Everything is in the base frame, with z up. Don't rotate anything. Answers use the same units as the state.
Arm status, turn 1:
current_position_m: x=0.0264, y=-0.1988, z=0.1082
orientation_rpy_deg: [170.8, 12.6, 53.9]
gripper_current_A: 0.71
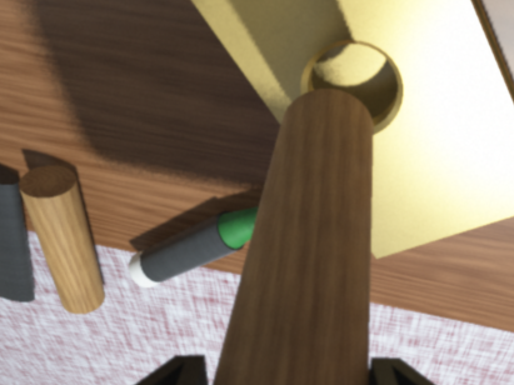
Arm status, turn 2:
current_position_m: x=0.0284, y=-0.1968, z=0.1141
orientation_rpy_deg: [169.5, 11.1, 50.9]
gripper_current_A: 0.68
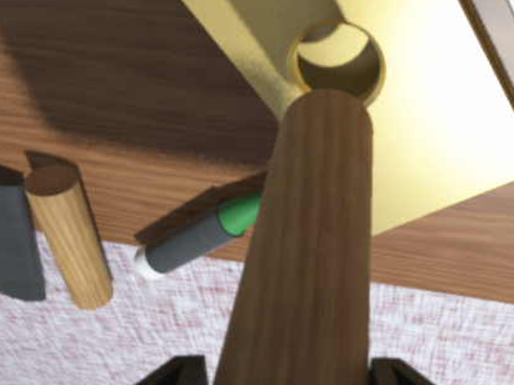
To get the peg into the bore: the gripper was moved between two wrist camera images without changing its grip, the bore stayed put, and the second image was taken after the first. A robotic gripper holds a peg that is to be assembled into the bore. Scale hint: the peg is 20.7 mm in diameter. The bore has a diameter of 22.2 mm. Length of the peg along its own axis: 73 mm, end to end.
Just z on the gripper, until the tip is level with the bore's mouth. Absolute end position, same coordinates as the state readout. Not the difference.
x=0.0284, y=-0.1968, z=0.0925
